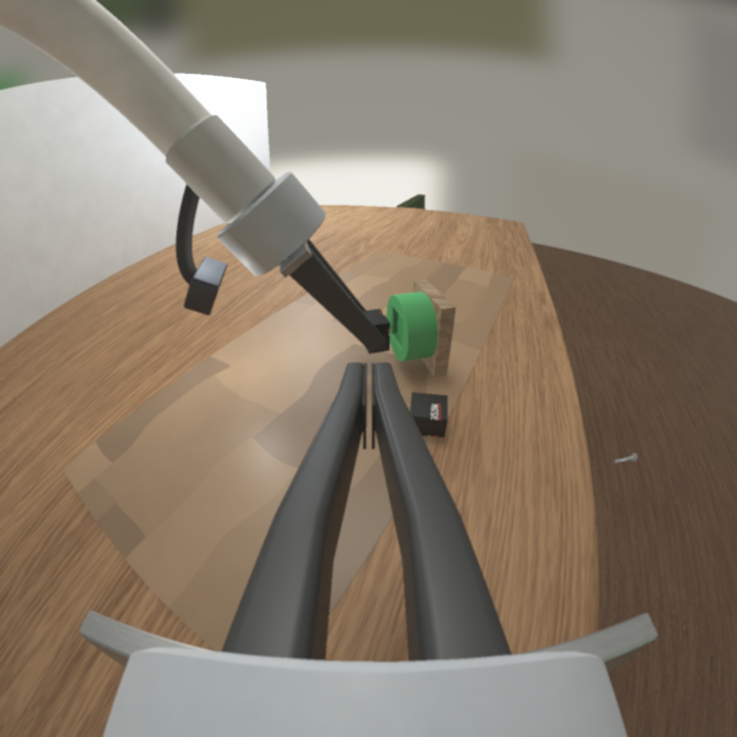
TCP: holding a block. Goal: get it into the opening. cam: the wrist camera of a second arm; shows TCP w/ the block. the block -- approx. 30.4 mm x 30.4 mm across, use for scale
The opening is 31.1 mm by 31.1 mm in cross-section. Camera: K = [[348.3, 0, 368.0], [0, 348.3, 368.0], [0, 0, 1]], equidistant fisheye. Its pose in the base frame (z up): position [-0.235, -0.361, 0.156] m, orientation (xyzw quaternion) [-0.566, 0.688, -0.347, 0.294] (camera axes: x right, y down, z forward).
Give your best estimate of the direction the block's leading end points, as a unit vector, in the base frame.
[0.08, -1.00, 0.00]

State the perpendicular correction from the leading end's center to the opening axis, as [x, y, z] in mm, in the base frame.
[0.0, 0.0, 0.1]

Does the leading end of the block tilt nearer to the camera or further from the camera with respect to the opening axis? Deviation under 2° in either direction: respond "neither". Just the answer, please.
neither

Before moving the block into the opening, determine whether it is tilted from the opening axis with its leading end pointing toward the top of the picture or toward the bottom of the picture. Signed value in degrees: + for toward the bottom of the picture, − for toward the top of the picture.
0

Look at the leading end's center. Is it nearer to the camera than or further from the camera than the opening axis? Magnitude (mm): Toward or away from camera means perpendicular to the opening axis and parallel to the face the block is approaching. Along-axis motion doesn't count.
Hard to tell from this view: probably between 7.0 mm nearer and 7.0 mm further. I'd look again from closer, or from another side.

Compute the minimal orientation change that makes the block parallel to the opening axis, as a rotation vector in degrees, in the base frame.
[0, 0, -1]

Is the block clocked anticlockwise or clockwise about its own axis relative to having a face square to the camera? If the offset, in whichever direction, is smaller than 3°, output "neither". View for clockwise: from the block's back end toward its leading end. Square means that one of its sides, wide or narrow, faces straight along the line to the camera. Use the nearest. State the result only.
clockwise

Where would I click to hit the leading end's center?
(385, 329)

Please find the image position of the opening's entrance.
(396, 327)

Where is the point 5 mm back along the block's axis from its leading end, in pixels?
(380, 330)

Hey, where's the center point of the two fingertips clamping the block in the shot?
(372, 334)

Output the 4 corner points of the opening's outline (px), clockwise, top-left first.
(392, 306), (402, 320), (401, 349), (391, 333)

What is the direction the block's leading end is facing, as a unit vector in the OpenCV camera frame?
[0.96, -0.16, 0.21]

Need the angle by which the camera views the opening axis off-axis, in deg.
73°

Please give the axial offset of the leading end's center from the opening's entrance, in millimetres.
11.5 mm

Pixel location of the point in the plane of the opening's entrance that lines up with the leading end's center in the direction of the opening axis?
(396, 327)

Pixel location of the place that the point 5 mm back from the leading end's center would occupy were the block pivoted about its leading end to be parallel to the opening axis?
(380, 330)

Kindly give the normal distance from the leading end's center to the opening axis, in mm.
0.1 mm
